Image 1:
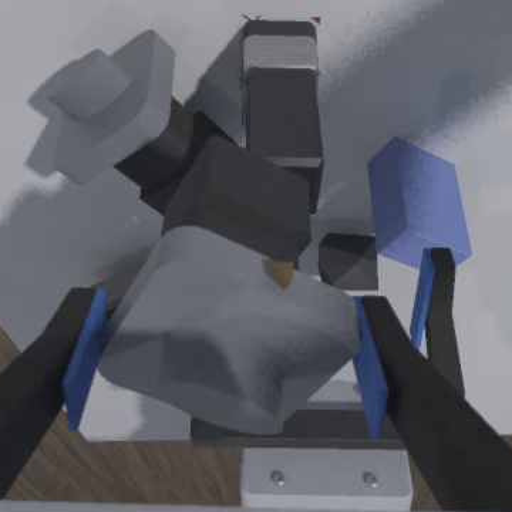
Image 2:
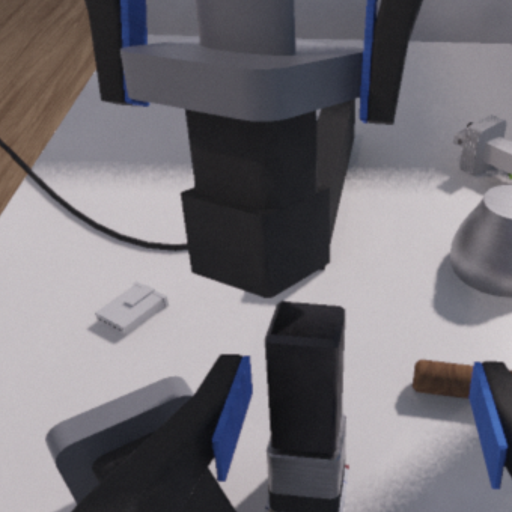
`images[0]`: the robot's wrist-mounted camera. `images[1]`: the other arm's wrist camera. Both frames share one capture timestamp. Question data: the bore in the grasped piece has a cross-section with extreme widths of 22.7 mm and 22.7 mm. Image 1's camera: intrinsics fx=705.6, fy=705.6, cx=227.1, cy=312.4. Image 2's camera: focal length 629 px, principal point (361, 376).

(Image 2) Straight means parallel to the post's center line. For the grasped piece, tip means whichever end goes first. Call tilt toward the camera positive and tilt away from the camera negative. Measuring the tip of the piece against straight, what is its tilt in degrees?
+4°

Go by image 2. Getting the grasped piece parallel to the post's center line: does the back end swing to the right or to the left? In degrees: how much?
Right, 1°

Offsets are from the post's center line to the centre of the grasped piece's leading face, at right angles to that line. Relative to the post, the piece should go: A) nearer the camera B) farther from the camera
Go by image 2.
A

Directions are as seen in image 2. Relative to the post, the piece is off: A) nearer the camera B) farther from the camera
B

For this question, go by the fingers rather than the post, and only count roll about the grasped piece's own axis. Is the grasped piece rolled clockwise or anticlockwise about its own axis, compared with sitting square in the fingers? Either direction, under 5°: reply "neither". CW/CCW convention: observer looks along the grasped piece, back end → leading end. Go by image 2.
Clockwise

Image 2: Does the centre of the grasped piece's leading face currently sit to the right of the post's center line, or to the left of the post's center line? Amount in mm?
Left, 12.1 mm

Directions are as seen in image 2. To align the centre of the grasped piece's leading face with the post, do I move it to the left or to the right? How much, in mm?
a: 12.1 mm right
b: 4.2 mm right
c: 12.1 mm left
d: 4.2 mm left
a

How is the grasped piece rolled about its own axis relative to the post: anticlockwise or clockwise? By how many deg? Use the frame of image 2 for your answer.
Clockwise, 27°
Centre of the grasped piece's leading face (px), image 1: (235, 197)
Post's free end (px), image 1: (283, 190)
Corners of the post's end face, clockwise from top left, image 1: (253, 165), (318, 166), (311, 215), (251, 213)
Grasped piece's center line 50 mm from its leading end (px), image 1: (226, 337)
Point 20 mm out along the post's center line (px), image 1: (285, 240)
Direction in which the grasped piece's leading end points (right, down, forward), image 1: [0.05, -0.72, 0.69]
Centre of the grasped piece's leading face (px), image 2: (262, 267)
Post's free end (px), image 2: (306, 319)
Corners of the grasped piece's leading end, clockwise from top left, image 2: (187, 272), (255, 239), (333, 262), (269, 300)
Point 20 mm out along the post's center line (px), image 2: (305, 257)
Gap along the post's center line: 11.7 mm
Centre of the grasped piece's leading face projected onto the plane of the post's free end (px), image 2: (264, 302)
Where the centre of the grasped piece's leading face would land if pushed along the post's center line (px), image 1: (236, 169)
